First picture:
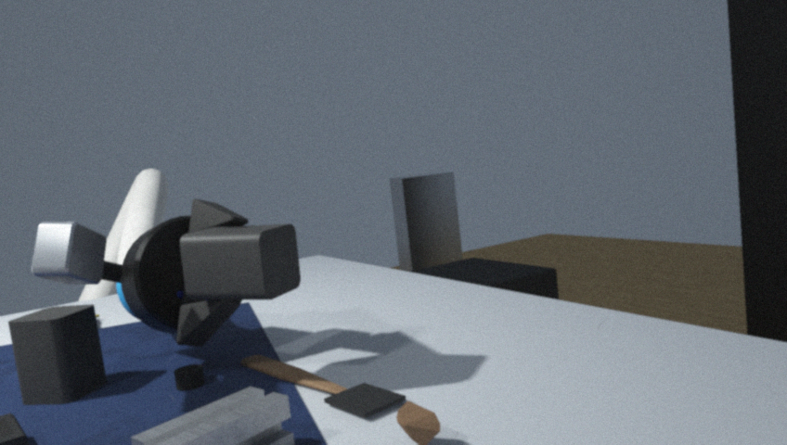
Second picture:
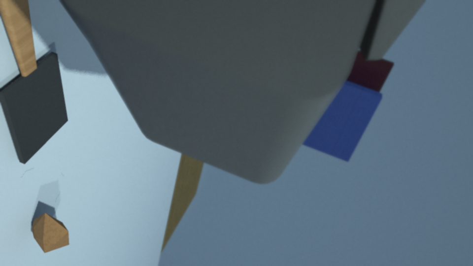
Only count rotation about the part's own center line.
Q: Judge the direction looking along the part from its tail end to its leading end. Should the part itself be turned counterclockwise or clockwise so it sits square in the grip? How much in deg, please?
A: 22 deg counterclockwise
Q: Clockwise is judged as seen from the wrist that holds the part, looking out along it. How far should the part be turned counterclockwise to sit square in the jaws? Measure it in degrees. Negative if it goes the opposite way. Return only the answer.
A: 22
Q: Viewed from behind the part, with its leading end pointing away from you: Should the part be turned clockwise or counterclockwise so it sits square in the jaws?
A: Counterclockwise
